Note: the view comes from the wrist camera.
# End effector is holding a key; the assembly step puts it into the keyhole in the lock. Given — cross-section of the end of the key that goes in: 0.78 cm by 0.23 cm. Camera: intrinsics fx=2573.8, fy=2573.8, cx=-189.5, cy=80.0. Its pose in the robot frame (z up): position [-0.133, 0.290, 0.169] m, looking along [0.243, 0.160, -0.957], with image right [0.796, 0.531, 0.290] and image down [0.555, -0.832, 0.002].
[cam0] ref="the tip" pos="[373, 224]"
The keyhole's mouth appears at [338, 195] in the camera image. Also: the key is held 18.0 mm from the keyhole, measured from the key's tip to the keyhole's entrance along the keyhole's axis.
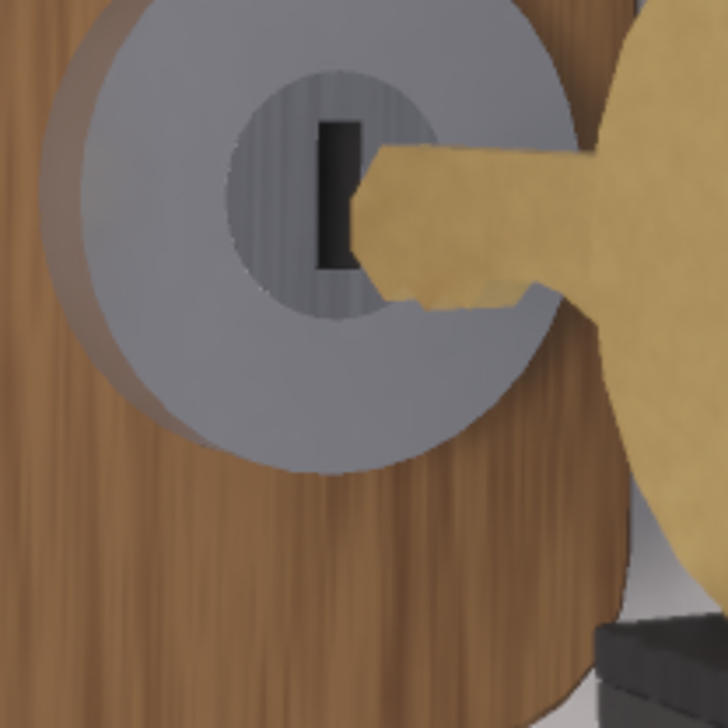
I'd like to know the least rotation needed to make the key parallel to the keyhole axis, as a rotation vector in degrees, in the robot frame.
[0, 0, 0]
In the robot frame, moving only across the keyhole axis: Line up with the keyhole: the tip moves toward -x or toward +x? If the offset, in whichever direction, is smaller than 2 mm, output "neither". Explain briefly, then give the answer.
Move toward the bottom of the picture ≈ -1.3 mm, along [0.46, -0.89, 0.00]
Move further from the camera ≈ 7.8 mm, along [0.89, 0.46, 0.00]
x: -1.3 × 0.46 + 7.8 × 0.89 = 6.3 mm
Final answer: +x
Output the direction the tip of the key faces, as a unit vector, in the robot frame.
[0.00, 0.00, -1.00]
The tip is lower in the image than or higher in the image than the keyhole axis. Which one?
Lower
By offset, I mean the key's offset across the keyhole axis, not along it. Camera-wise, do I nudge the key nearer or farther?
farther
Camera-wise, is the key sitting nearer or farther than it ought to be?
nearer
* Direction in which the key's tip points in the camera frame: [-0.29, 0.00, 0.96]
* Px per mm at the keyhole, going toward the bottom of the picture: 18.0
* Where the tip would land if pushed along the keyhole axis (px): [209, 206]
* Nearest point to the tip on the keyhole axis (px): [517, 211]
